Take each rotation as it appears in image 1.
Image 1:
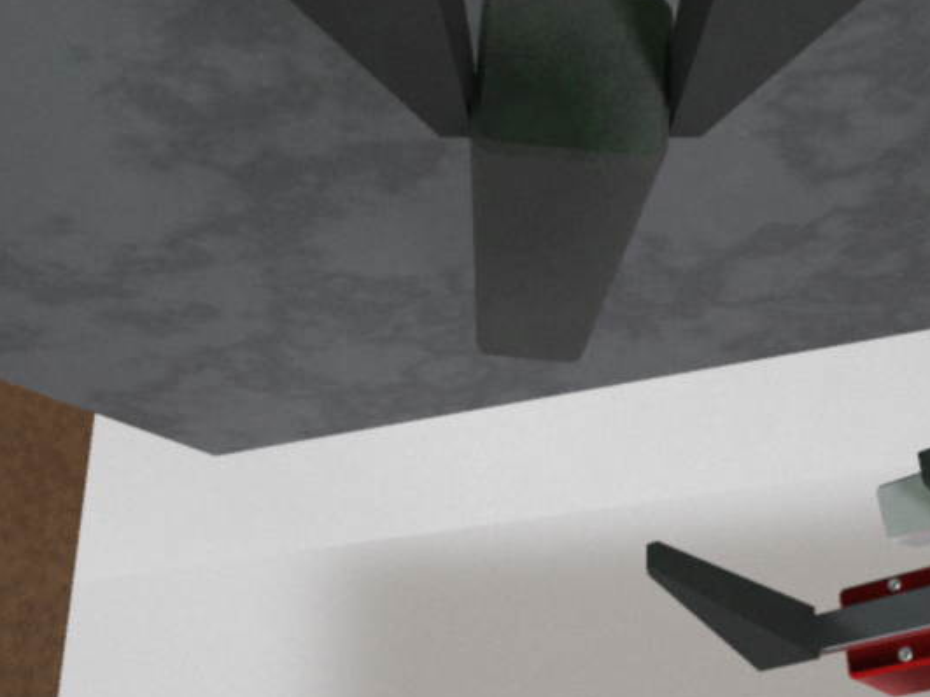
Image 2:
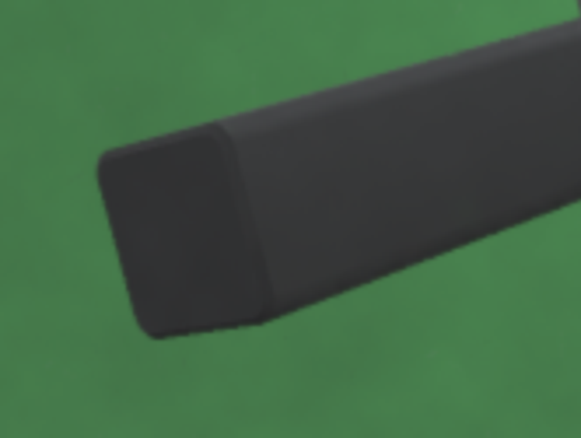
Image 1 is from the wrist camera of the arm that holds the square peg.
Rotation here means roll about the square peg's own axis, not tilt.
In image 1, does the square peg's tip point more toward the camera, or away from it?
away
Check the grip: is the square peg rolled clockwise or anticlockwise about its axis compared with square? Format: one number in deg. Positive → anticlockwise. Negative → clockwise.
-4
